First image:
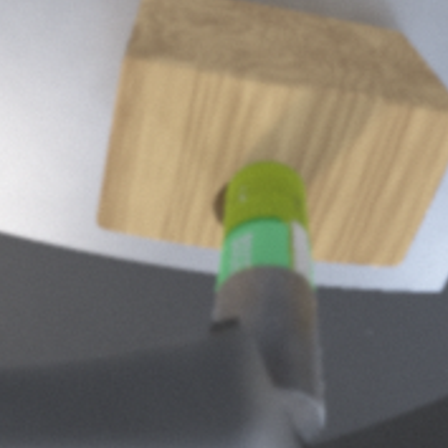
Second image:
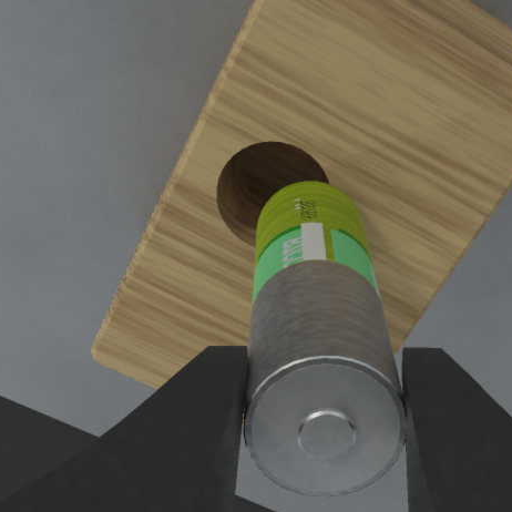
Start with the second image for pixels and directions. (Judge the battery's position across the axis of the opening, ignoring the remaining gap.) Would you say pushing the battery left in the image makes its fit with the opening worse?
No
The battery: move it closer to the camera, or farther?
Closer
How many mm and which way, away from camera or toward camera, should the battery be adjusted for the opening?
4 mm toward the camera.
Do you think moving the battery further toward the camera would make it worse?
No
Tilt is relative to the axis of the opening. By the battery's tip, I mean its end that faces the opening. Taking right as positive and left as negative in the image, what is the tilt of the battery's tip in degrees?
-2.9°
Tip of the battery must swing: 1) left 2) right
2
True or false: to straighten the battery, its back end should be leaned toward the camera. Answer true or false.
false
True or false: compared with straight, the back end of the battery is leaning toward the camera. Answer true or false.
true
